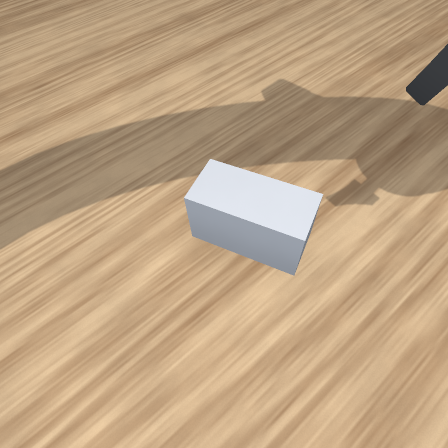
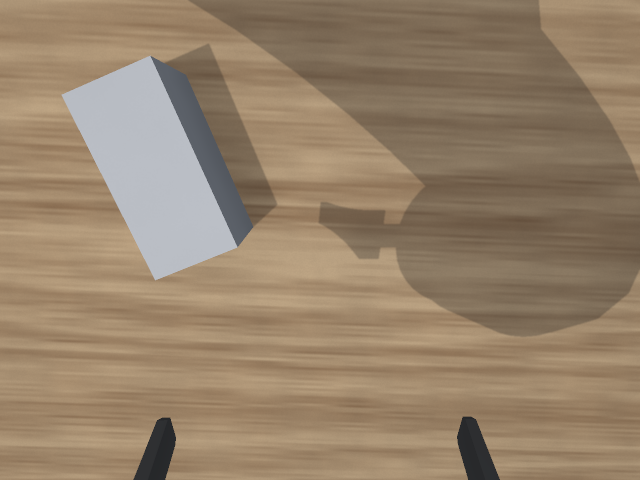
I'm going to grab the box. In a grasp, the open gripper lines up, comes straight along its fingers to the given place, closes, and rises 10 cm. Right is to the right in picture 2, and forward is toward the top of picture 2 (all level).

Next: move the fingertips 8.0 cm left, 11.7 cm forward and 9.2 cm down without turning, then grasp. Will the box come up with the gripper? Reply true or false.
false
